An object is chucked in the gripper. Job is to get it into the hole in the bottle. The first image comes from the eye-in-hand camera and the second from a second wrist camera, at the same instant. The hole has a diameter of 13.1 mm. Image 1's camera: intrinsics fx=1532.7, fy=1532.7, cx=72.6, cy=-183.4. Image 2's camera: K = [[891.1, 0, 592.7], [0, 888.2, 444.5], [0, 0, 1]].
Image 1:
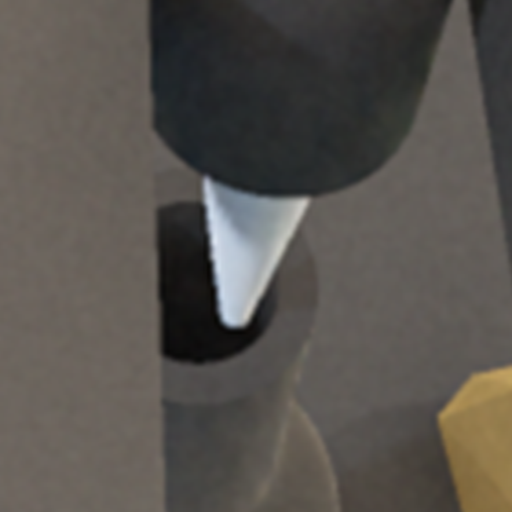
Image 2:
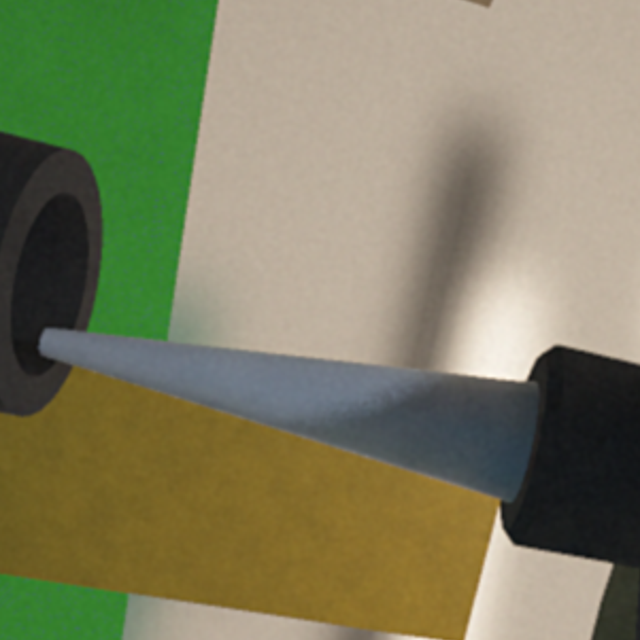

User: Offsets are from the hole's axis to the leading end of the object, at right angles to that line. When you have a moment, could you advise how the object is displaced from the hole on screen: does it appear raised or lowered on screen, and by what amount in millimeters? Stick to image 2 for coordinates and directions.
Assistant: Lowered, 4 mm
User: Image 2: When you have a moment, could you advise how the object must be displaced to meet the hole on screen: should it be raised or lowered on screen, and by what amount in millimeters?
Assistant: Raised, 4 mm
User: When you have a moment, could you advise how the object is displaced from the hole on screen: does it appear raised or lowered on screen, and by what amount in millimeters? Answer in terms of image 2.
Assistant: Lowered, 4 mm
